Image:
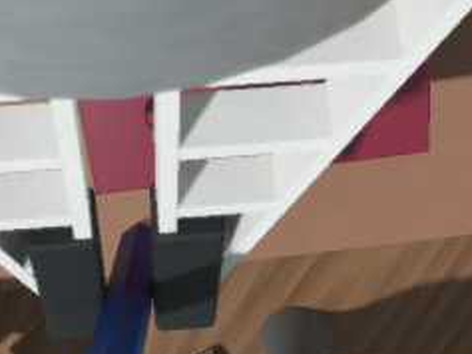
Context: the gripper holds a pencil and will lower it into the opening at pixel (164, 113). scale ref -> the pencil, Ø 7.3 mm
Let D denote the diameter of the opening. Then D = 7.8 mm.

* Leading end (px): [146, 219]
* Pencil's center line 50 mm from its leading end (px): [122, 326]
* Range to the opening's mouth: 21.1 cm
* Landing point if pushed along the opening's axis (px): [153, 173]
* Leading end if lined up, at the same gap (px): [159, 155]
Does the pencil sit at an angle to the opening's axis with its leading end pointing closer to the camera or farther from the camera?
Farther
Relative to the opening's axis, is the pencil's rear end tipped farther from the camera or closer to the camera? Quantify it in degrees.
Closer, 6°
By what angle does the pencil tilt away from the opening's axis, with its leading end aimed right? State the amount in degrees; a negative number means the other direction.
1
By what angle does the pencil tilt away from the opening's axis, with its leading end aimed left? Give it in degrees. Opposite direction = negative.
-1
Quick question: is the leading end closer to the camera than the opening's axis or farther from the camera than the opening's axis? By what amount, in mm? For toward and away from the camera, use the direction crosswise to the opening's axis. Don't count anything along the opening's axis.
Farther, 11.7 mm
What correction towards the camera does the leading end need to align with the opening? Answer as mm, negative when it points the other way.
11.7
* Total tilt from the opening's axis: 6°
